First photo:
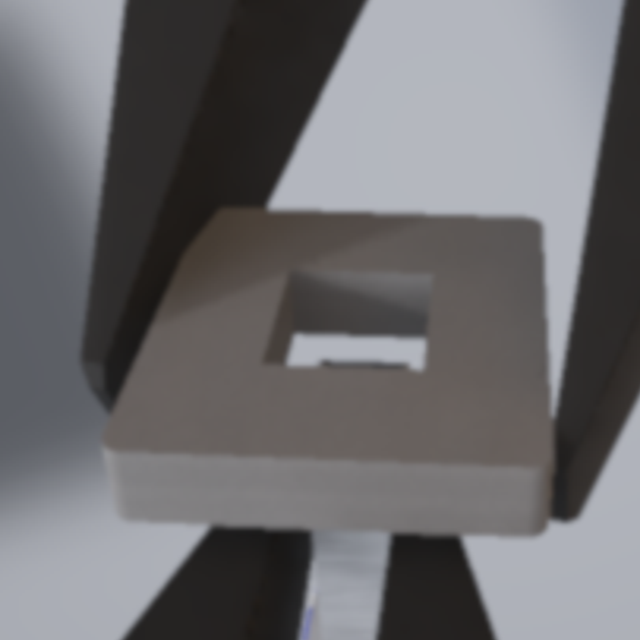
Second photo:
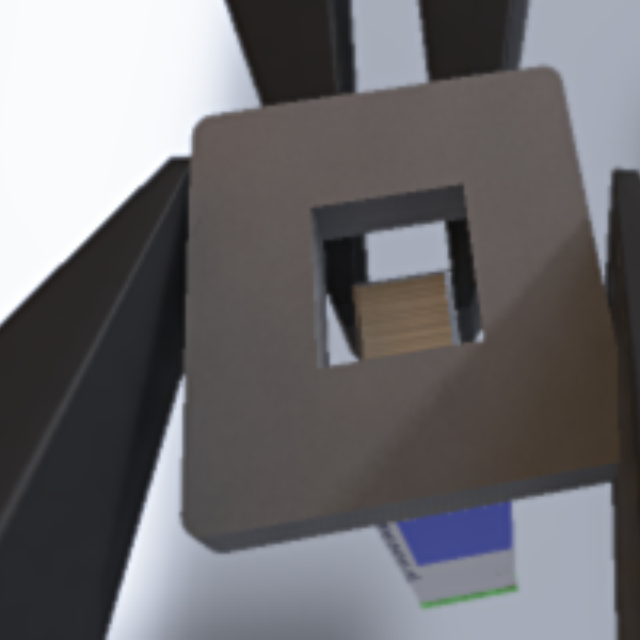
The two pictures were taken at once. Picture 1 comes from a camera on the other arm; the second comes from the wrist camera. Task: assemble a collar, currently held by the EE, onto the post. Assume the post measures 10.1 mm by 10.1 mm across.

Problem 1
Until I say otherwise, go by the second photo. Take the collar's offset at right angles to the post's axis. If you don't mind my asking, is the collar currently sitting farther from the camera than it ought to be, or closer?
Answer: farther
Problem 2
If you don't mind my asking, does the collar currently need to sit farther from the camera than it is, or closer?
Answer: closer
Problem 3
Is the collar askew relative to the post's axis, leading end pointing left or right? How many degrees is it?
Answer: 0°
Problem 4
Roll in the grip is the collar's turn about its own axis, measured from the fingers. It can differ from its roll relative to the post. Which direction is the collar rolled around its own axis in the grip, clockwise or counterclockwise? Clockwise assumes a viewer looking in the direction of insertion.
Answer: counterclockwise
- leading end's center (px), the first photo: [355, 383]
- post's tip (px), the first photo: [357, 388]
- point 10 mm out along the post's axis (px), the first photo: [353, 312]
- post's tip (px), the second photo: [405, 324]
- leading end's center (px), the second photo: [402, 301]
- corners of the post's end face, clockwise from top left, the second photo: [358, 287], [444, 273], [454, 362], [364, 377]
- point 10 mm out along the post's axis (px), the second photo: [396, 290]
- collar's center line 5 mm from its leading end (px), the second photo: [397, 284]
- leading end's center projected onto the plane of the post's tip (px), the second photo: [404, 308]
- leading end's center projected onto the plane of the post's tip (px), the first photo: [356, 398]
